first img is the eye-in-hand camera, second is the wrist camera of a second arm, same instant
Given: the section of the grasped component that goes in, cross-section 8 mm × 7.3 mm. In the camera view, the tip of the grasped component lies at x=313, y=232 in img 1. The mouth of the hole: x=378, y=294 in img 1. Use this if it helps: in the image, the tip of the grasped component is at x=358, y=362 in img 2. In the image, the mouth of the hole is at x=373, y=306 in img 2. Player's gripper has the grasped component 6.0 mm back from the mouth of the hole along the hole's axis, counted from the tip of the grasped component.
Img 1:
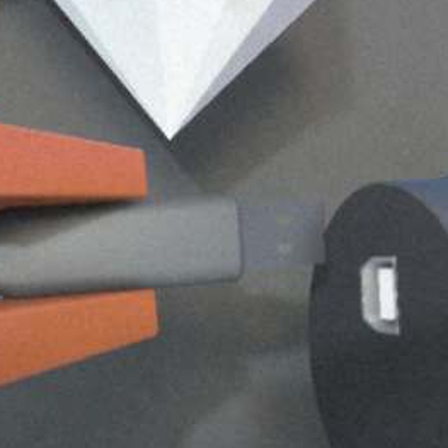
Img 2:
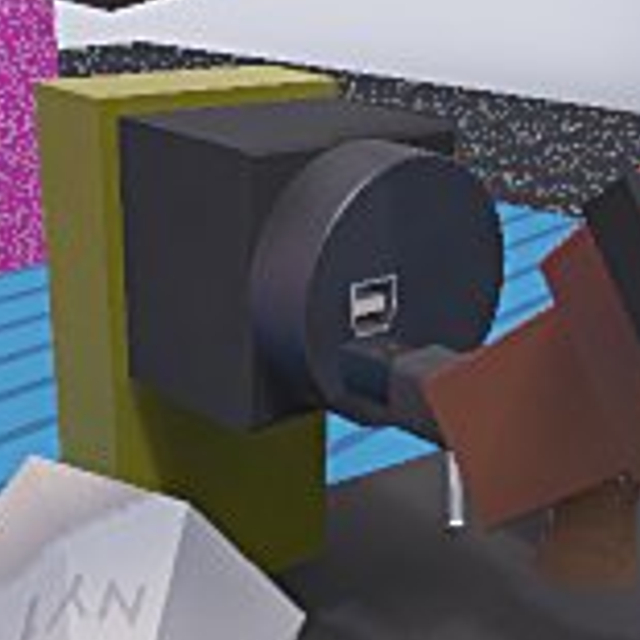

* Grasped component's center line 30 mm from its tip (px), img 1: x=87, y=248
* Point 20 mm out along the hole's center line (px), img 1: x=232, y=308
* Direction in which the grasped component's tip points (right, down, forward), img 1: [0.94, -0.10, 0.32]
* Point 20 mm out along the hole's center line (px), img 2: x=466, y=340
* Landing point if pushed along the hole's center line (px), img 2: x=332, y=352
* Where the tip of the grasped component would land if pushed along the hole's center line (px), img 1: x=353, y=229
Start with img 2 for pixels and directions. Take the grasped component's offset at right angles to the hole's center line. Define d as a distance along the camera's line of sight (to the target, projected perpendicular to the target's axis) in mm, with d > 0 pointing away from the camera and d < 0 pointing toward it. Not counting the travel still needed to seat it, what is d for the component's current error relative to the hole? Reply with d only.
-5
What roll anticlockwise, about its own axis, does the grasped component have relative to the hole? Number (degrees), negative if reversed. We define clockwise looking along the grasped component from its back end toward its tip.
0
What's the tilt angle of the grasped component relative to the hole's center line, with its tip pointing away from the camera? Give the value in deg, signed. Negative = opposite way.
0
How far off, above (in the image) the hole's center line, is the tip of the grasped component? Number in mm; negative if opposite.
-9
